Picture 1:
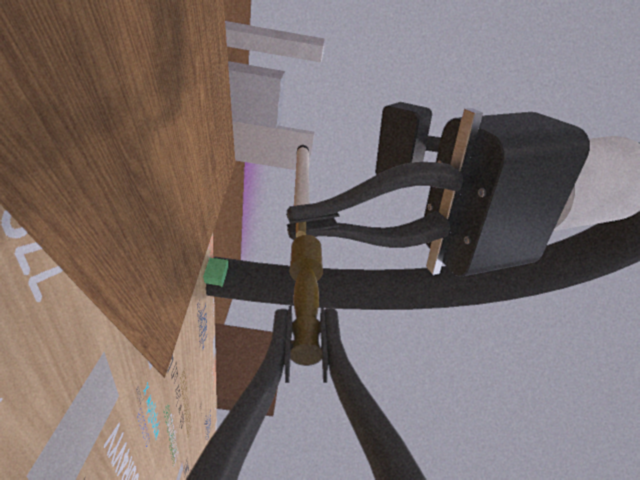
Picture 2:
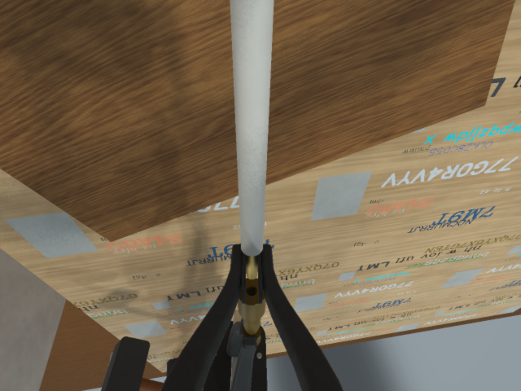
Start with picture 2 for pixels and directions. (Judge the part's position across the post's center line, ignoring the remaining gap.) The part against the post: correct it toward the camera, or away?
away
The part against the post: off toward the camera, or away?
toward the camera
